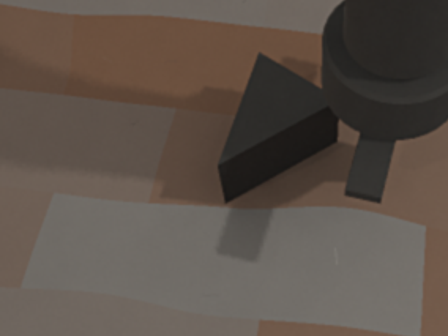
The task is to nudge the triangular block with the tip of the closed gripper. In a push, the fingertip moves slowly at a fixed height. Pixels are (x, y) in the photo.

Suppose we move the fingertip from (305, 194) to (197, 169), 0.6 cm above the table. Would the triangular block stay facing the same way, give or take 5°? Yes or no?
No
